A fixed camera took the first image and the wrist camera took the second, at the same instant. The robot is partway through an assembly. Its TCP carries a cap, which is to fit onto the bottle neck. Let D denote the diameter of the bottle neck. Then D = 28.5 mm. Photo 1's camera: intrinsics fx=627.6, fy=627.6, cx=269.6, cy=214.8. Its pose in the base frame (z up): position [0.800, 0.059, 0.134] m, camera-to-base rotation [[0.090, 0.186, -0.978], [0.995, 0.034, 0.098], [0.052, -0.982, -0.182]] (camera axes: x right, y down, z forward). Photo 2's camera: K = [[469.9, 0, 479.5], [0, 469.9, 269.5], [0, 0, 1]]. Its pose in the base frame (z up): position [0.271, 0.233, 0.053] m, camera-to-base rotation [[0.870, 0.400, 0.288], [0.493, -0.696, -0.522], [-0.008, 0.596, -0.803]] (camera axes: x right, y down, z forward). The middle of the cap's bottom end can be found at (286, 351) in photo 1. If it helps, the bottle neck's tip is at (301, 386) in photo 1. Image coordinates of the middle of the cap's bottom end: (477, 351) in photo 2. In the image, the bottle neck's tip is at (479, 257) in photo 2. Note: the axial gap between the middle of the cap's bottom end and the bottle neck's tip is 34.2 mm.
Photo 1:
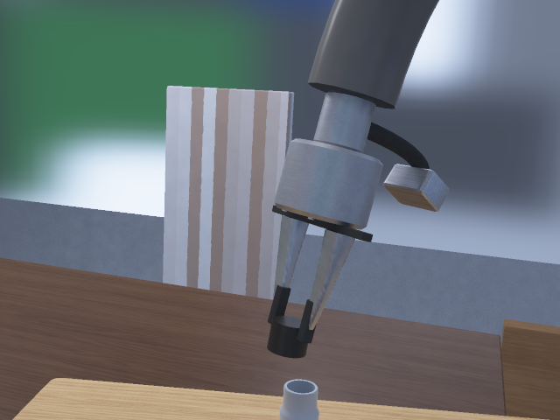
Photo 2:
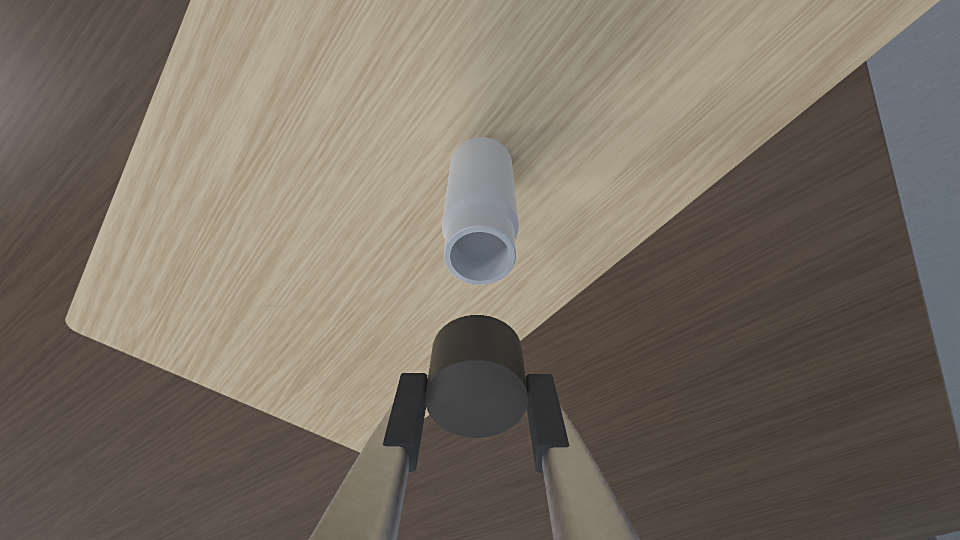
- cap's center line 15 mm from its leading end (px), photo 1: (289, 333)
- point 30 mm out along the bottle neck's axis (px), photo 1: (303, 352)
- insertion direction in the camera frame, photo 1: [-0.05, 0.98, 0.18]
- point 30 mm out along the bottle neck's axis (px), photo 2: (479, 308)
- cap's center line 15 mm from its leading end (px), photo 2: (476, 380)
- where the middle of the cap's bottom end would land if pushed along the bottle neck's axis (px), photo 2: (478, 290)
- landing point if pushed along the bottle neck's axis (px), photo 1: (284, 390)
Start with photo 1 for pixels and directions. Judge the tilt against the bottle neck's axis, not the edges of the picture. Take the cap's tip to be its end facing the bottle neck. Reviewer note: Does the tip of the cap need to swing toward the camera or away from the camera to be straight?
The tip needs to swing 5° away from the camera.
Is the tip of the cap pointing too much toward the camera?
Yes
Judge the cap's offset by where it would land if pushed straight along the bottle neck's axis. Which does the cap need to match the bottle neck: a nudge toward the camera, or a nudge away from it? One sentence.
It needs a nudge away from the camera.
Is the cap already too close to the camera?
Yes
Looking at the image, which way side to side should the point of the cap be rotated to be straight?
Right
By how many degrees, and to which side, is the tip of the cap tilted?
7° to the left
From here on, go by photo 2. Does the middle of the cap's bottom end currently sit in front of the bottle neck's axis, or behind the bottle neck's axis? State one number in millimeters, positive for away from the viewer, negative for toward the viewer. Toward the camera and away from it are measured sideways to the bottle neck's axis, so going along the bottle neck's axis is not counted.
+17
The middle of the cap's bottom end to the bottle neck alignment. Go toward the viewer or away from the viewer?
toward
